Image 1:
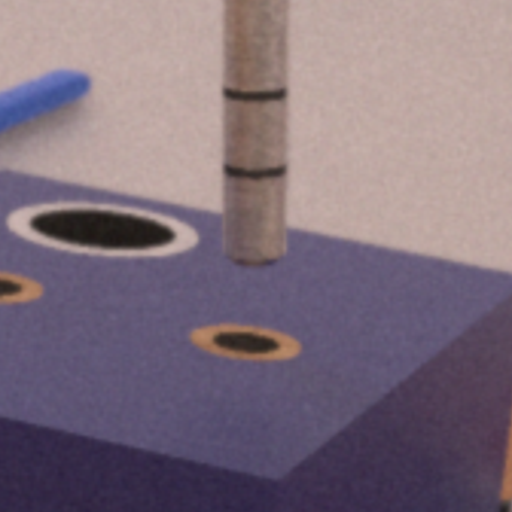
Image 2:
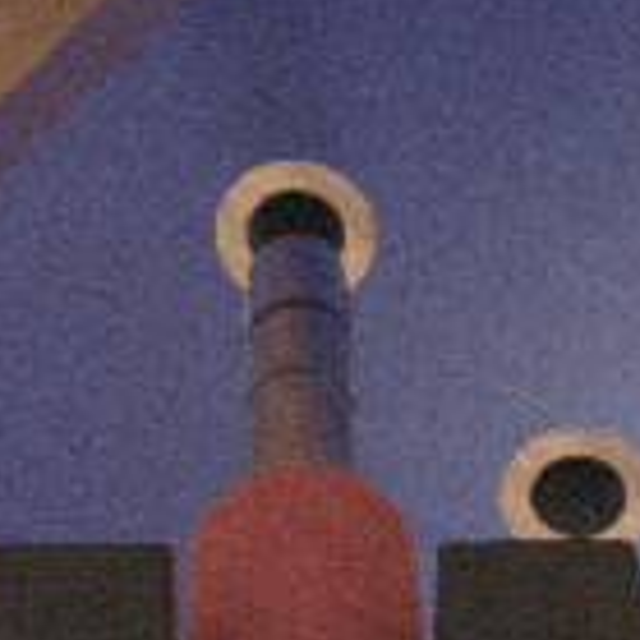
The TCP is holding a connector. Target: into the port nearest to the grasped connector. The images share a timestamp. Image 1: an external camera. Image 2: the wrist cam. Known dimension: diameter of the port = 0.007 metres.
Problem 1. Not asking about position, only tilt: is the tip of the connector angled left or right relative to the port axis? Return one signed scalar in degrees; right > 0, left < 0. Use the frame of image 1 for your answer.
6

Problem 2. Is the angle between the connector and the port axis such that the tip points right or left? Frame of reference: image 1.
right

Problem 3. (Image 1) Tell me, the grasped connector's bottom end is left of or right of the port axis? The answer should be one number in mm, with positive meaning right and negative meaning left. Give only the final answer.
0

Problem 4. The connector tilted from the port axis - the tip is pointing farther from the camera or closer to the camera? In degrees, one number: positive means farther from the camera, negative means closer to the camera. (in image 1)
0
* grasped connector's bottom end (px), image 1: (254, 260)
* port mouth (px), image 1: (245, 342)
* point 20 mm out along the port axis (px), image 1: (266, 147)
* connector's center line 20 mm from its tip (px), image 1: (255, 58)
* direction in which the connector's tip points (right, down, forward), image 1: [-0.01, 0.93, 0.37]
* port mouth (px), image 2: (295, 234)
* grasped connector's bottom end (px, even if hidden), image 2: (297, 271)
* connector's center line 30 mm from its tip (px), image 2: (302, 560)
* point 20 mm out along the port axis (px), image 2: (267, 380)
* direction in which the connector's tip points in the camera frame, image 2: [-0.01, -0.37, 0.93]
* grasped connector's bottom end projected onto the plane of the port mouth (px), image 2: (307, 211)
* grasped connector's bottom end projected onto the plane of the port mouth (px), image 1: (244, 348)

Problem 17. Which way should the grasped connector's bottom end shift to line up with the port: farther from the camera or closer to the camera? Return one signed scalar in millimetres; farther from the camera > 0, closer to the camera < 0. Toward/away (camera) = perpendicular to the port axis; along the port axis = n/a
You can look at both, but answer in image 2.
2

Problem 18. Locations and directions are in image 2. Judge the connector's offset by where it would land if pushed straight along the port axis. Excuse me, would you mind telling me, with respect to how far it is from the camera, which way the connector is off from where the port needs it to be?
Too near the camera

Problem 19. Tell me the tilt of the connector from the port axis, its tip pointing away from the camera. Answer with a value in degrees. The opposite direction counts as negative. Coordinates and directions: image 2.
-1

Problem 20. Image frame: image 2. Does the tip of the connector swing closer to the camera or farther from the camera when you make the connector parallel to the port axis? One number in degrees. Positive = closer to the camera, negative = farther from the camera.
-1
